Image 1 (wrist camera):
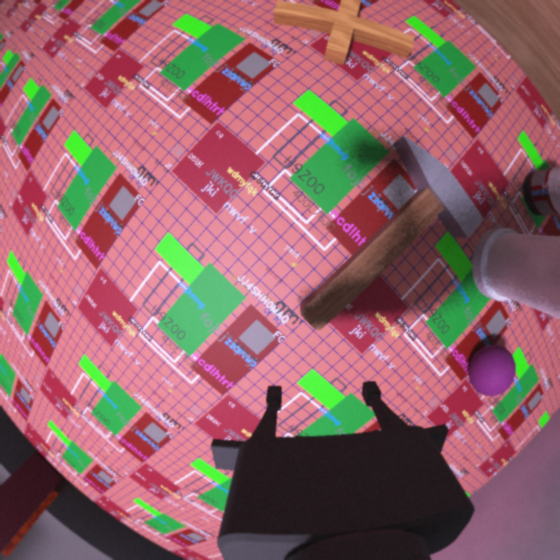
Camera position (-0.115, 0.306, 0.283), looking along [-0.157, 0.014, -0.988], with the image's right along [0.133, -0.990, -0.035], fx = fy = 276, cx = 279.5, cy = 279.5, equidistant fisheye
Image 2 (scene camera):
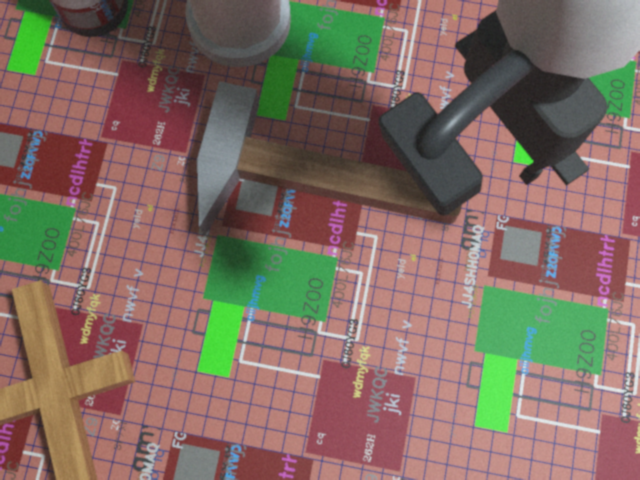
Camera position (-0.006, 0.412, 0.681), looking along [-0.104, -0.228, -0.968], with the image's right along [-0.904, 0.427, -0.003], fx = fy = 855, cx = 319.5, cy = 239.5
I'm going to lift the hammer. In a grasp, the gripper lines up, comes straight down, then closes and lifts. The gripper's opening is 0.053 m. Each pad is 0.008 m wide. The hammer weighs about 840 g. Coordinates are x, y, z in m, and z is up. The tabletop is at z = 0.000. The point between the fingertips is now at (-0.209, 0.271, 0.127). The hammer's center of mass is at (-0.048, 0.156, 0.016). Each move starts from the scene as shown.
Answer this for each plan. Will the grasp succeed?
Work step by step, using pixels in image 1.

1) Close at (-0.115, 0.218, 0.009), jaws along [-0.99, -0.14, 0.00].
Open fingertips: (375, 224) and (374, 275)
Their height above the table: 0.009 m
Way in: a finger hits the hammer at (374, 278).
Answer: No

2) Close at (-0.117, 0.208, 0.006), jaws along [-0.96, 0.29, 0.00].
Open fingertips: (371, 277) and (393, 231)
Their height above the table: 0.006 m
Way in: a finger hits the hammer at (372, 278).
Answer: No
